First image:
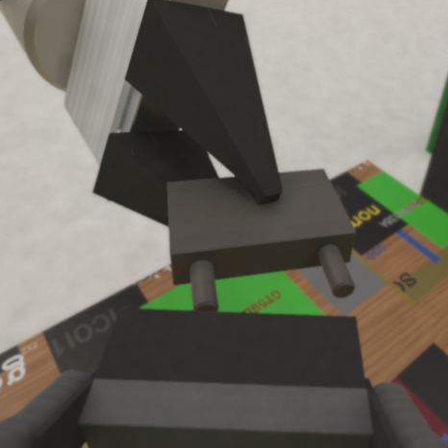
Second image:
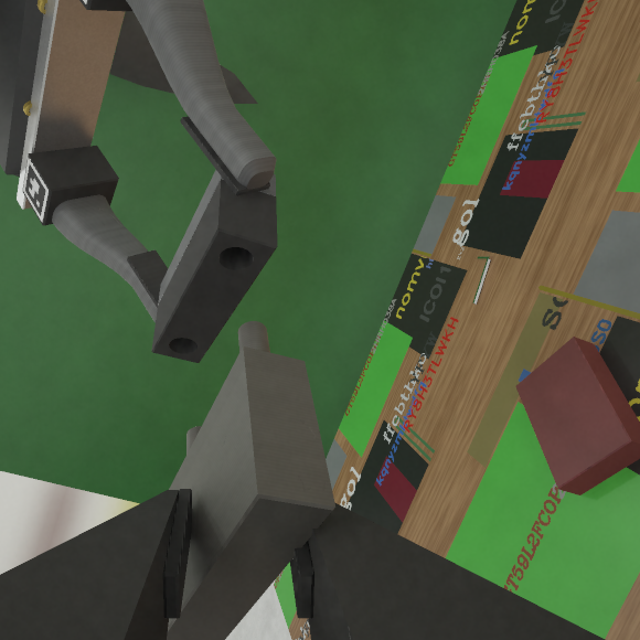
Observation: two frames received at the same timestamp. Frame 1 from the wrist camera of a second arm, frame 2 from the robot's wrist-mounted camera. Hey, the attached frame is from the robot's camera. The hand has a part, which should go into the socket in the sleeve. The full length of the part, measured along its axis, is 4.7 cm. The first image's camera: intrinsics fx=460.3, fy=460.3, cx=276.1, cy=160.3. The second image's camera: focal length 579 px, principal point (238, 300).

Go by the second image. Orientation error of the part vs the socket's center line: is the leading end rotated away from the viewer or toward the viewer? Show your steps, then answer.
If it were straight, the part would be seen about 60° from end-on
It's seen about 47° from end-on
Its rear end leans 60 - 47 = 13° toward the viewer, so its leading end points away from the viewer
Answer: Away
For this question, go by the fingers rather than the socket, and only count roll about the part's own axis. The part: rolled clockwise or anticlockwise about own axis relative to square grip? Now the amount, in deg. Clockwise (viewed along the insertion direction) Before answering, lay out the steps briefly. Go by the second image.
Across its leading end, its midline runs from (211, 382) to (235, 387)
Square in the fingers, that would run from (210, 385) to (236, 384)
So it's rolled about 21° clockwise
Answer: Clockwise, 21 deg
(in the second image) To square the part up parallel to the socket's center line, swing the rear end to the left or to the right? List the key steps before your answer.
Leading end at (223, 385)
30 mm back along its center line: (230, 498)
If it were straight, that would be at (218, 513)
The difference has a component of 10.2 px to the right
At about 5.02 px/mm, that's 10.2 / 5.02 = 2.0 mm
Its rear end leans asin(2.0 / 30) = 4° that way, so its leading end points to the left
Answer: Left
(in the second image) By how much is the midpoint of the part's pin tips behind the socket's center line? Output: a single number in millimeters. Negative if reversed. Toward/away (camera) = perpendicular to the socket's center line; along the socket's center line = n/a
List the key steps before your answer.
The second image: leading end at (223, 385), socket at (207, 306)
The first image: leading end at (277, 301), socket at (238, 330)
Let g be the gap along the axis, d the offset away from the second image's camera, and s the offset to the right in the second image
s ≈ 4.9 mm
In the second image it looks 18.2 mm out along the axis: 0.79 g + 0.61 d - 0.01 s = 18.2
In the first image it looks 9.0 mm across the axis (right is positive): 0.97 d - 0.25 s = 9.0
Solving: g = 15.0 mm, d = 10.5 mm
Answer: 10.5
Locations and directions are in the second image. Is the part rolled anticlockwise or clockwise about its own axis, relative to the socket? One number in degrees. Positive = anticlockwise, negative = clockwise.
1
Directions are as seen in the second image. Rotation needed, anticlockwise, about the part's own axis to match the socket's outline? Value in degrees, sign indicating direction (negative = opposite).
-1
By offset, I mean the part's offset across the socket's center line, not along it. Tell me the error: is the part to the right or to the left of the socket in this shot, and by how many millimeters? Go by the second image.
To the right, 4.9 millimeters
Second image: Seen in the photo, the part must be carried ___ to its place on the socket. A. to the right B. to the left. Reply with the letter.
B
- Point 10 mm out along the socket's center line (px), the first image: (242, 294)
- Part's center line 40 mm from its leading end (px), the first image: (251, 202)
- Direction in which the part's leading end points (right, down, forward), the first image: [0.21, 0.56, -0.80]
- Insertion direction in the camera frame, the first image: [-0.02, 0.56, -0.83]
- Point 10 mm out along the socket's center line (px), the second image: (204, 341)
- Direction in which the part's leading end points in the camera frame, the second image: [-0.06, -0.62, 0.78]
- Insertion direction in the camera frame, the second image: [0.02, -0.78, 0.62]
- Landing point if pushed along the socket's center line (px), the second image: (225, 333)
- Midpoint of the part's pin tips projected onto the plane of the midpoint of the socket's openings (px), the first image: (276, 354)
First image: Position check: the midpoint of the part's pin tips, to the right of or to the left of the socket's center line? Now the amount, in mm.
Right, 8.7 mm
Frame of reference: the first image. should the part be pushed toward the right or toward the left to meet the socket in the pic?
toward the left
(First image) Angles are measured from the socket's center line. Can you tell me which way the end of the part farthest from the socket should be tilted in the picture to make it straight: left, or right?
Right
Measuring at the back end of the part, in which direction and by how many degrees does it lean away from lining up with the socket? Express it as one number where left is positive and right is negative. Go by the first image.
+14°
